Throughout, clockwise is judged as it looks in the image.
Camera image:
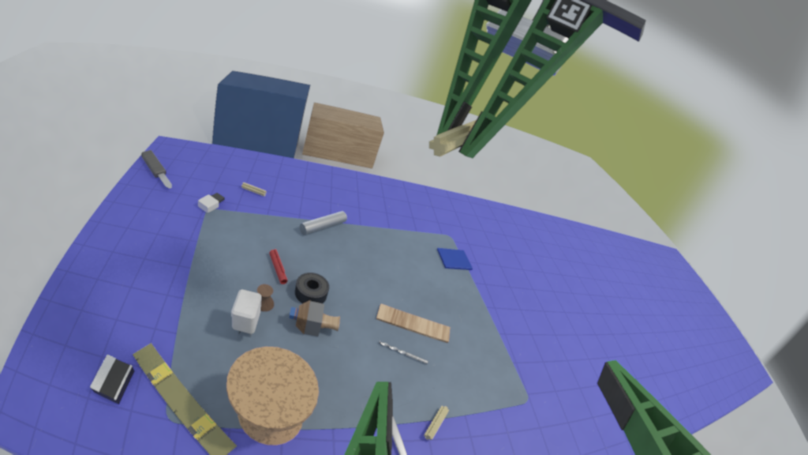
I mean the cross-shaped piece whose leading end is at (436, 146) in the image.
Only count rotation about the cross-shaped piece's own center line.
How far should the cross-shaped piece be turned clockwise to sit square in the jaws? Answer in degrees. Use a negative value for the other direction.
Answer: +18
